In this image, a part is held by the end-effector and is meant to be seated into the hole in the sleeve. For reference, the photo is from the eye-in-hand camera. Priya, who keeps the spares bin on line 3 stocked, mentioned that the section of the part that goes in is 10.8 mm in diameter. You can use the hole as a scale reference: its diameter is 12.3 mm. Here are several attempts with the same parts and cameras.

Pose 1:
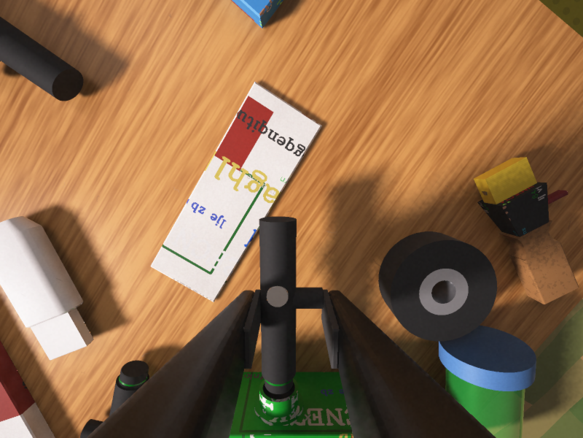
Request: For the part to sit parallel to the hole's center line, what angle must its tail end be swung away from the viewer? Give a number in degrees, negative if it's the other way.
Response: 0

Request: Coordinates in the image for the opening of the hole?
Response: (278, 387)

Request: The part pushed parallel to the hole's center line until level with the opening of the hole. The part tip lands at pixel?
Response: (278, 387)

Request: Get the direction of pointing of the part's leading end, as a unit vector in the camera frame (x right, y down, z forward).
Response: [0.00, 0.99, 0.16]

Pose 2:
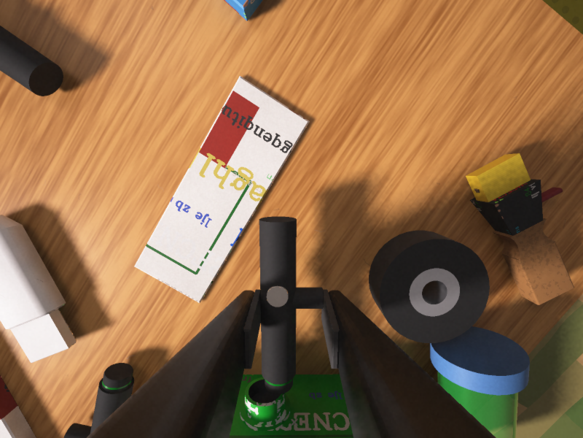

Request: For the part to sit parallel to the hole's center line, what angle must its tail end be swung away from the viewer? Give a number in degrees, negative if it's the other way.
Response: 0

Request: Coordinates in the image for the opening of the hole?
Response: (265, 390)

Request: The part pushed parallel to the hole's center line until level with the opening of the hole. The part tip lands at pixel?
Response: (278, 384)

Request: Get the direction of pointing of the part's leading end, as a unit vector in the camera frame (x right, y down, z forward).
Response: [0.00, 0.99, 0.16]

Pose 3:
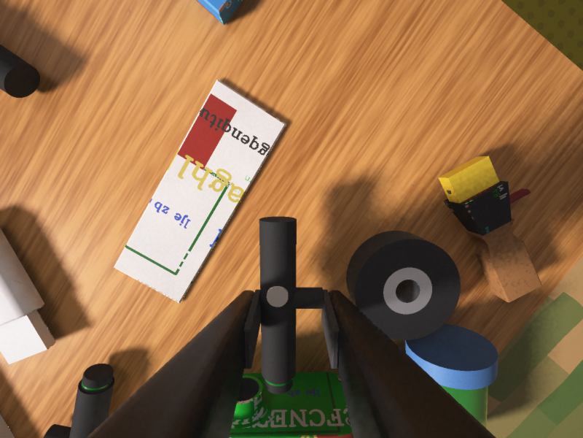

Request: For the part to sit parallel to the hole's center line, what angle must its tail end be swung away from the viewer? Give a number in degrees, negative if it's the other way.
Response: 0

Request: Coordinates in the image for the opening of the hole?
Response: (242, 388)

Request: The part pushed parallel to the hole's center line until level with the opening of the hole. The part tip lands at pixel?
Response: (278, 386)

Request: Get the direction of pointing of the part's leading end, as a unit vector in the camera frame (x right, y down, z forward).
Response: [0.00, 0.99, 0.17]

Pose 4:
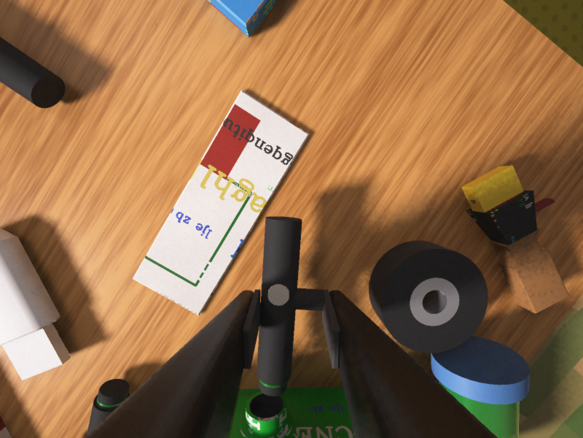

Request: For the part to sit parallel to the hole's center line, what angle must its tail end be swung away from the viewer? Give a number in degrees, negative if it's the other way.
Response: 0

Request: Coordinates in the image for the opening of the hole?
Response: (266, 404)

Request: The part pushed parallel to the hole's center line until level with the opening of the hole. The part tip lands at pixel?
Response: (273, 396)

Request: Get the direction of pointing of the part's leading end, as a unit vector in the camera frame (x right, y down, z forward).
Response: [-0.07, 0.99, 0.12]

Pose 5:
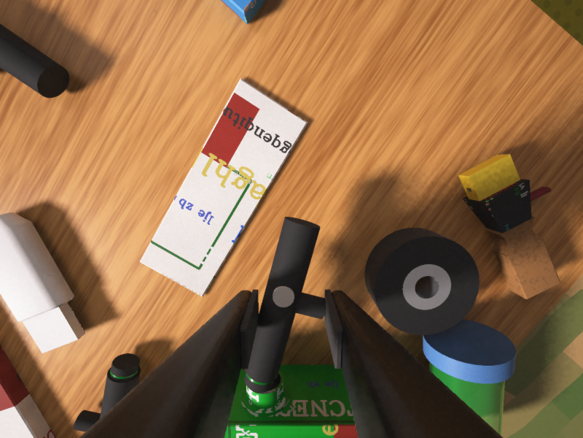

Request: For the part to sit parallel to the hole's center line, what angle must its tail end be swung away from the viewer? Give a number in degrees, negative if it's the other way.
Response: 0

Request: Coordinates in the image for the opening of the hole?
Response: (265, 379)

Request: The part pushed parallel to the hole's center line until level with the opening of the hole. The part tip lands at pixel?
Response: (258, 385)

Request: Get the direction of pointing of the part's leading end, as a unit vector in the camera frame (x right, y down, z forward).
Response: [-0.26, 0.95, 0.15]

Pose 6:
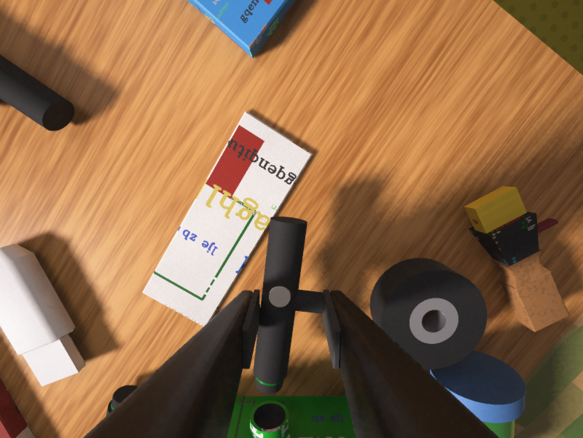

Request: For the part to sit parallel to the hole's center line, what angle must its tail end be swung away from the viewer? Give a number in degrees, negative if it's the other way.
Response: +1

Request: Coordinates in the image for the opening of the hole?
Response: (269, 415)

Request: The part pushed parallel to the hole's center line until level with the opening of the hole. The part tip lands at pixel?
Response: (269, 412)

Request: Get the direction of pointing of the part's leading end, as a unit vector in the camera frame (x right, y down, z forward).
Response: [-0.12, 0.98, 0.16]

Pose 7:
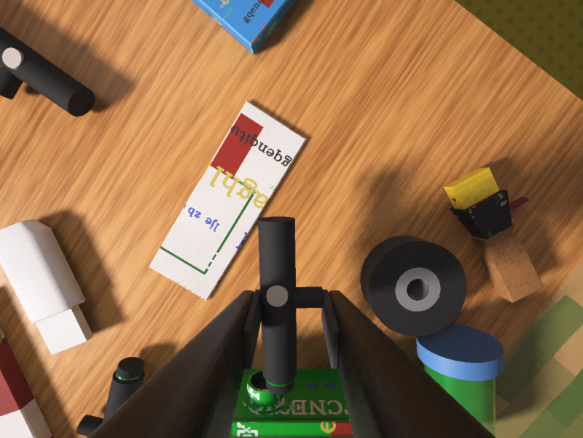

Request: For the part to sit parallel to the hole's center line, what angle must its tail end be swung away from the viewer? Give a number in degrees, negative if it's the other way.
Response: +3

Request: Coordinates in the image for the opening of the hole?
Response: (265, 379)

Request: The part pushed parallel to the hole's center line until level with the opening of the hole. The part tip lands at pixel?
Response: (280, 392)

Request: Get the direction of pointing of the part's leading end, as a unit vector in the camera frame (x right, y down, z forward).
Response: [0.01, 0.99, 0.15]

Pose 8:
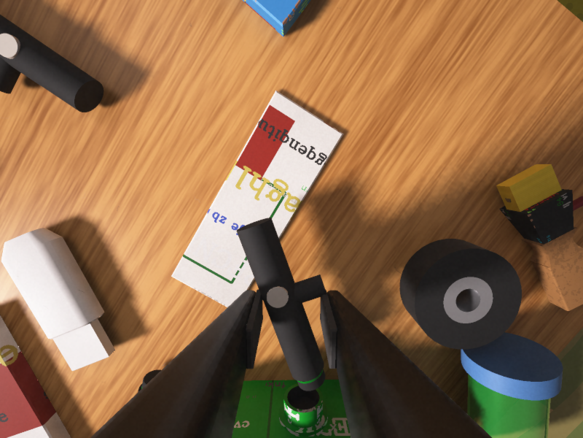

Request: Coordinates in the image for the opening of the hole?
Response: (303, 396)

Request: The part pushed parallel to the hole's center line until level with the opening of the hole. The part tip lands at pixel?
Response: (312, 395)

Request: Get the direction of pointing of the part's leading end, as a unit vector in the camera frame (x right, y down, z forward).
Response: [0.33, 0.93, 0.15]
